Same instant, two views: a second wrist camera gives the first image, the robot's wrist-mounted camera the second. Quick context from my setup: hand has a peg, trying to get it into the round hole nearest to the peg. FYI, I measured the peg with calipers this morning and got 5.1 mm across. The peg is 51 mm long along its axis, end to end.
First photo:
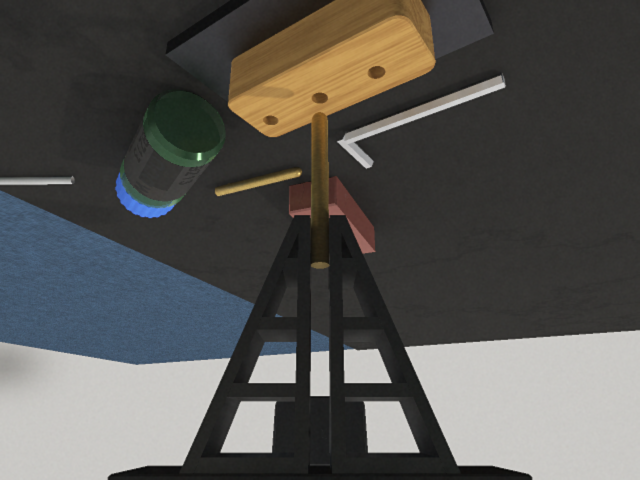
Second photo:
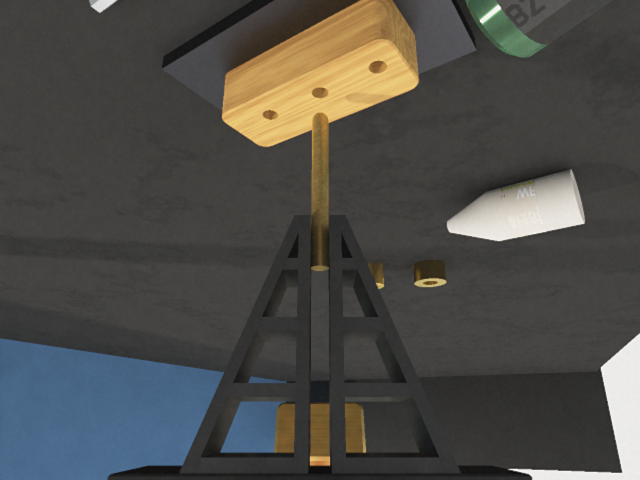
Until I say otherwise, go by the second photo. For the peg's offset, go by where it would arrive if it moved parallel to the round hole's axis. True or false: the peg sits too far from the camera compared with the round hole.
True

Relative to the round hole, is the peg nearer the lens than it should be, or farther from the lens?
Farther

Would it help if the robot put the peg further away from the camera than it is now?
No
